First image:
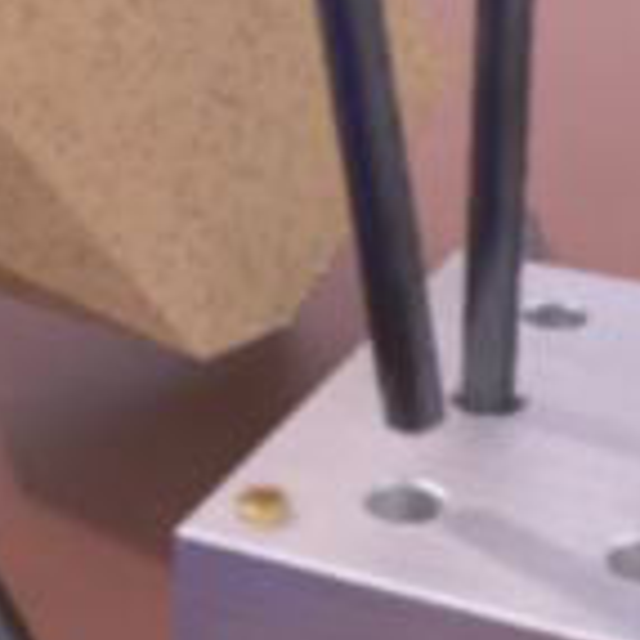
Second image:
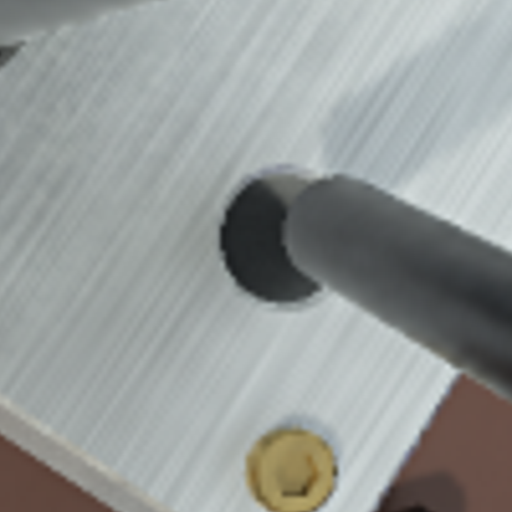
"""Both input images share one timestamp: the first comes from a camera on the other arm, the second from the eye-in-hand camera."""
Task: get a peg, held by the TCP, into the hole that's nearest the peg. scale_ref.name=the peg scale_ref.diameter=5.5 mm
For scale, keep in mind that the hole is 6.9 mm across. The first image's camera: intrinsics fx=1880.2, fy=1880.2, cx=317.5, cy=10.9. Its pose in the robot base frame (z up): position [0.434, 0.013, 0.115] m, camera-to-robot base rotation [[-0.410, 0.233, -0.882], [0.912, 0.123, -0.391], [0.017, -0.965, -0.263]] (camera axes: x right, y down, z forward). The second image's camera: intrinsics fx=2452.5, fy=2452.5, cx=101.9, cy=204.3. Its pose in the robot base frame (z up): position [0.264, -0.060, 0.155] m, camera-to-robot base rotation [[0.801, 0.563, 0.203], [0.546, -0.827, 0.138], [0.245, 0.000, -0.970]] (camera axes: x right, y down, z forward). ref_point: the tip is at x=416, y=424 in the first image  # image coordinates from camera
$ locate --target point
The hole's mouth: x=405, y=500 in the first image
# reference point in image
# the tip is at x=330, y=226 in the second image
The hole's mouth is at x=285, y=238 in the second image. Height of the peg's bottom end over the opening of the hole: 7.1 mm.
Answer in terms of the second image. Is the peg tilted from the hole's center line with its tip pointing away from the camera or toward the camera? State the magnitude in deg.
Toward, 1°
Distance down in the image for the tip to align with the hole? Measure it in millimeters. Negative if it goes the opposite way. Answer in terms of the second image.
1
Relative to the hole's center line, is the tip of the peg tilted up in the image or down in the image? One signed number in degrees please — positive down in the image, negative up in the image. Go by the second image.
-10
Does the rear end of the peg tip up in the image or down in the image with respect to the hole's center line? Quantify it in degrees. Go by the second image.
Down, 10°
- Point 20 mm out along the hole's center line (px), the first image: x=412, y=283
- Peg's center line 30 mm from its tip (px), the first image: x=363, y=94
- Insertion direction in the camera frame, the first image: [-0.02, 0.96, 0.26]
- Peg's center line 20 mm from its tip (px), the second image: x=491, y=313
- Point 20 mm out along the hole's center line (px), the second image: x=427, y=244
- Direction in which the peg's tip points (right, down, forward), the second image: [-0.25, -0.18, 0.95]
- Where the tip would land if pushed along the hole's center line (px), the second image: x=285, y=225
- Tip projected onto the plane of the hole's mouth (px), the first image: x=413, y=500
